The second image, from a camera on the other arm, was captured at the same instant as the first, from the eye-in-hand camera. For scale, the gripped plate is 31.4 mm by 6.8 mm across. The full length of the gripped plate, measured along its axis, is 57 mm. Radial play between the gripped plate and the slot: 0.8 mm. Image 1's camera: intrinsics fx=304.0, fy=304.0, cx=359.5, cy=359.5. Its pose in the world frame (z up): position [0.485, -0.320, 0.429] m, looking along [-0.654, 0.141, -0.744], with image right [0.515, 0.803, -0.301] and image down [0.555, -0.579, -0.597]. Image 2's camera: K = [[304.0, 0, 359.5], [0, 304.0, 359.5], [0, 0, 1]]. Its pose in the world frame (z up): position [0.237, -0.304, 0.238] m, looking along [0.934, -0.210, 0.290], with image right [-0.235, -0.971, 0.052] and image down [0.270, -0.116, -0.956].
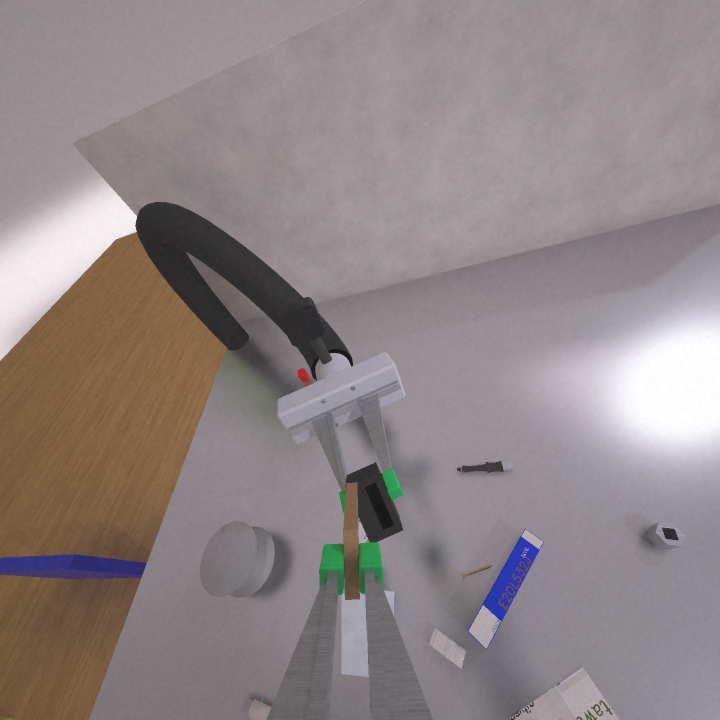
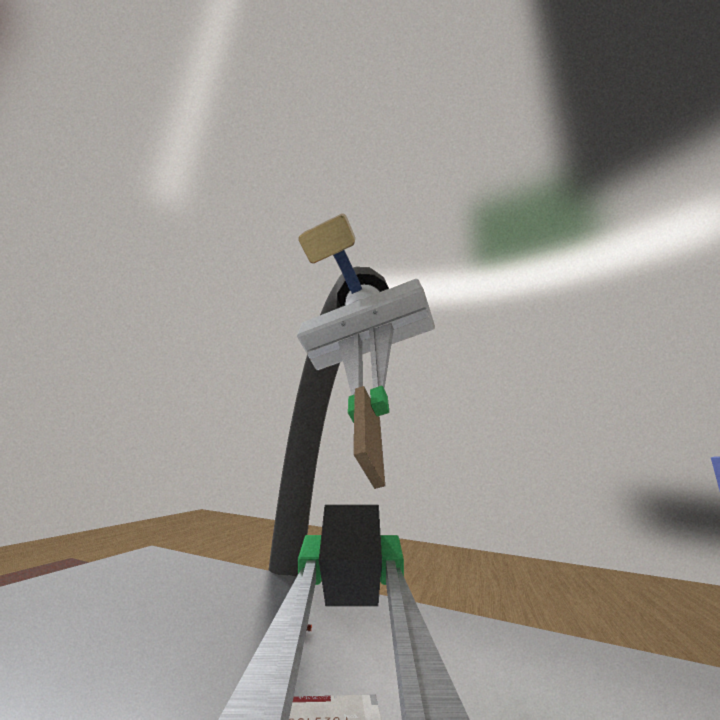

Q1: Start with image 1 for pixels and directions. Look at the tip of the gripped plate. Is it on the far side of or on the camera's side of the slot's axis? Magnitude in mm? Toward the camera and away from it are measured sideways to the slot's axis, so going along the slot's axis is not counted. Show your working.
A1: Image 1: tip at x=352, y=507, slot at x=379, y=506
Image 2: tip at x=370, y=471, slot at x=344, y=530
Let g be the gap along the axis, d the offset away from image 1's camera, and s the offset to the right in image 1
s ≈ -18.1 mm
In image 1 it looks -2.5 mm out along the axis: 0.42 g + 0.9 d + 0.08 s = -2.5
In image 2 it looks 28.4 mm out along the axis: 0.88 g - 0.45 d - 0.18 s = 28.4
Solving: g = 22.6 mm, d = -11.7 mm
Answer: Camera's side, 11.7 mm

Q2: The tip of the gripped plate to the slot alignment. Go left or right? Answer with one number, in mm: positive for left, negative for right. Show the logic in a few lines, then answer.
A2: Tip at x=352, y=507, slot at x=379, y=506
Gap along the axis ≈ 22.7 mm
Pushed straight in, it lands at x=352, y=492
Its miss has a component of 25.2 px left
Scale that way ≈ 1.39 px/mm
Offset = 25.2 / 1.39 = 18.1 mm
Answer: -18.1

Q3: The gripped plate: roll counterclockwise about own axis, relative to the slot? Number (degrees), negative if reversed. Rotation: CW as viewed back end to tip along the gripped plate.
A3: -22
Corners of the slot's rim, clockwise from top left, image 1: x=364, y=488, x=375, y=483, x=393, y=525, x=383, y=530
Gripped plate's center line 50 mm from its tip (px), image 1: x=351, y=555
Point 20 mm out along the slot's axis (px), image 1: x=381, y=520
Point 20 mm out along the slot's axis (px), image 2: x=346, y=494
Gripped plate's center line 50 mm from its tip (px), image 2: x=368, y=410
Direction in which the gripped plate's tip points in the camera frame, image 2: [0.00, 0.53, -0.85]
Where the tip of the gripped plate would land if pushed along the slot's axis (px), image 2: x=371, y=510
